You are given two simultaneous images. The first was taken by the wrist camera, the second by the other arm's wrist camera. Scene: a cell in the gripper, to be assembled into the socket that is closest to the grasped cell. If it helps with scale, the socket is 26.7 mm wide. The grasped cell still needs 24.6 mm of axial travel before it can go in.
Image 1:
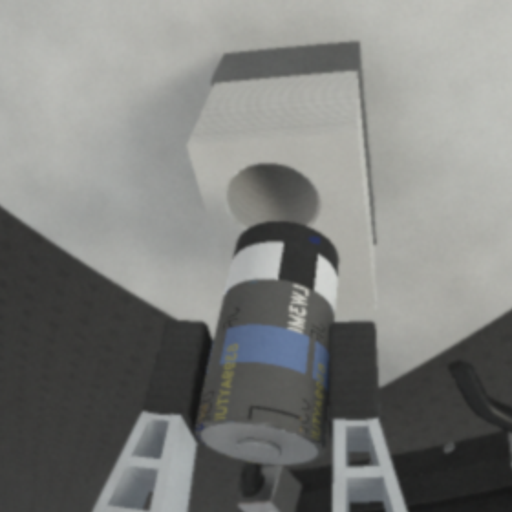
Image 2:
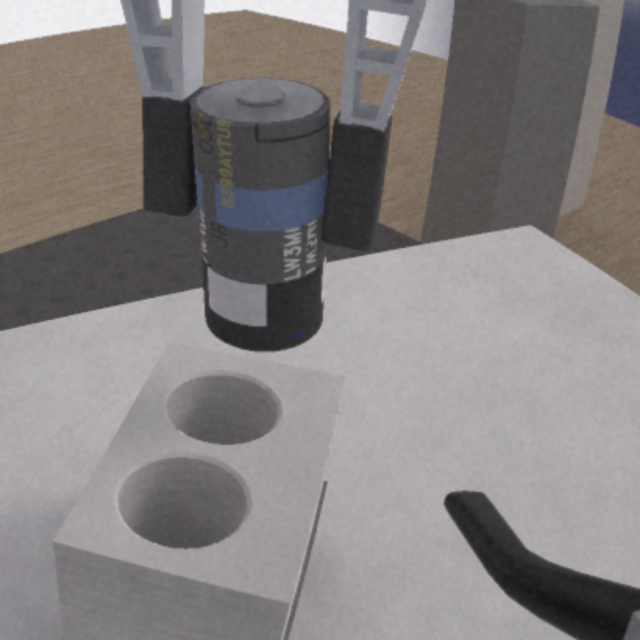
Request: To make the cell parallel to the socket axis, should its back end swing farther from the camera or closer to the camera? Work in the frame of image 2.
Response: Farther
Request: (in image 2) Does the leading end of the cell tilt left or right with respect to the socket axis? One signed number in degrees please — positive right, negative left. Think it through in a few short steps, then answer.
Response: Leading end at (263, 315)
50 mm back along its center line: (259, 98)
If it were straight, that would be at (281, 92)
The difference has a component of 21.5 px left
At about 5.35 px/mm, that's 21.5 / 5.35 = 4.0 mm
Its back end leans asin(4.0 / 50) = 5° that way, so its leading end points right
So: 5
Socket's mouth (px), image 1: (271, 203)
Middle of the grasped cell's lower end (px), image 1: (287, 255)
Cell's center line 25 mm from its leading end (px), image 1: (273, 341)
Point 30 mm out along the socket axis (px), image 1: (258, 279)
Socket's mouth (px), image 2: (222, 405)
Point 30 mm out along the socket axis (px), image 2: (231, 294)
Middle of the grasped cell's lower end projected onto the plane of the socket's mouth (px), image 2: (254, 404)
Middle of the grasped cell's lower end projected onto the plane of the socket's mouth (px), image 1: (294, 194)
